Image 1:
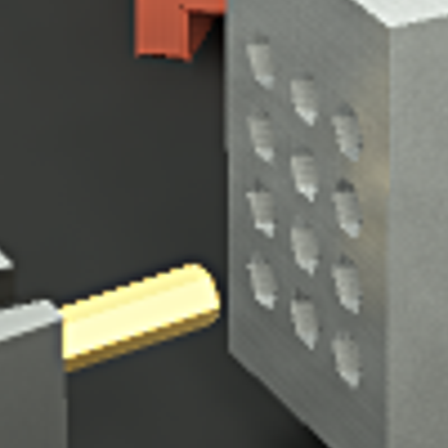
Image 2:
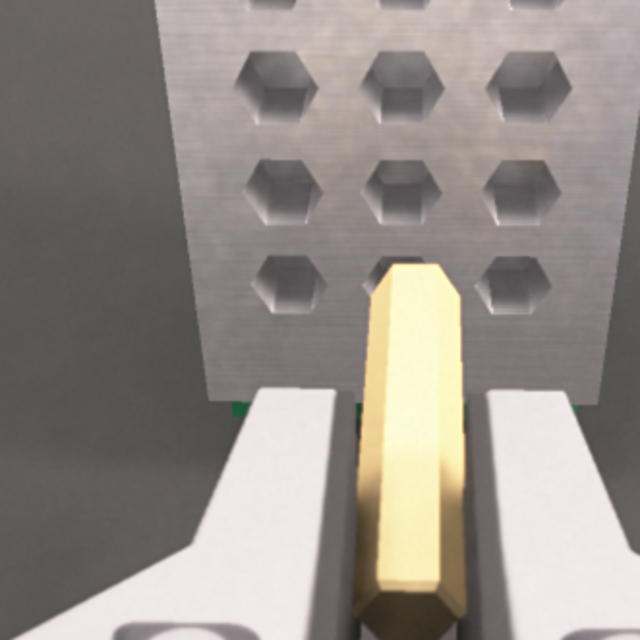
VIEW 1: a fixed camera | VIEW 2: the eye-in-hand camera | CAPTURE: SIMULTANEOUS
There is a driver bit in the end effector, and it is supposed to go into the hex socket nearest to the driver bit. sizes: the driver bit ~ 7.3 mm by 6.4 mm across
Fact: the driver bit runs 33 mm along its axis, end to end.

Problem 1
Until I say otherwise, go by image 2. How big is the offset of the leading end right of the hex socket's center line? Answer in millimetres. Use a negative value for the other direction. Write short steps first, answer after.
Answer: Leading end at [415, 292], hex socket at [401, 192]
Gap along the axis ≈ 13.8 mm
Pushed straight in, it lands at [415, 216]
Its miss has a component of 14.5 px right
Scale that way ≈ 10.63 px/mm
Offset = 14.5 / 10.63 = 1.4 mm
So: 1.4

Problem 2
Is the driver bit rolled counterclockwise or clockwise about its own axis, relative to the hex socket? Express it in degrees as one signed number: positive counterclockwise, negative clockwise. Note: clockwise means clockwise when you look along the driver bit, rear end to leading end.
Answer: 0

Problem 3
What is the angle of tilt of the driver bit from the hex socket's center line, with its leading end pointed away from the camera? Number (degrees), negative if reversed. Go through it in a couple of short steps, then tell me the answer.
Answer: Leading end at [415, 292]
30 mm back along its center line: [408, 574]
If it were straight, that would be at [414, 545]
The difference has a component of 31.3 px farther from the camera
At about 11.16 px/mm, that's 31.3 / 11.16 = 2.8 mm
Its rear end leans asin(2.8 / 30) = 5° that way, so its leading end points closer to the camera
So: -5

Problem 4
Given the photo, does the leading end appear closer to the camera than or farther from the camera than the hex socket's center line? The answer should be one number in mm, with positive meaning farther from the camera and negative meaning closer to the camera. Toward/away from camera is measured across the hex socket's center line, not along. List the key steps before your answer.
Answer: Image 2: leading end at [415, 292], hex socket at [401, 192]
Image 1: leading end at [208, 292], hex socket at [304, 244]
Let g be the gap along the axis, d the offset away from image 2's camera, and s the offset to the right in image 2
s ≈ 1.4 mm
In image 2 it looks 8.3 mm out along the axis: 0.44 g + 0.9 d - 0.01 s = 8.3
In image 1 it looks 12.6 mm out along the axis: 0.91 g + 0.21 d - 0.35 s = 12.6
Solving: g = 13.8 mm, d = 2.5 mm
So: 2.5

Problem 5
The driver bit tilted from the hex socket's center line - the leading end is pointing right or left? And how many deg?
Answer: Right, 1°

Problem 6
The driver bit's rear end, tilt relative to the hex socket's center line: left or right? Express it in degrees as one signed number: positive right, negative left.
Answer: -1
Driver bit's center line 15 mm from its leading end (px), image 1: [95, 329]
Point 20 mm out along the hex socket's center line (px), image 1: [156, 280]
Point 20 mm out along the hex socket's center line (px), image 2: [398, 307]
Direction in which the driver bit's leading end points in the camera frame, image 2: [0.04, -0.68, 0.74]
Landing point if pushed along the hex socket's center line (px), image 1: [310, 267]

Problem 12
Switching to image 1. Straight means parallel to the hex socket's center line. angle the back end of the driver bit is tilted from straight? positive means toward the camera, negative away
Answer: -3°
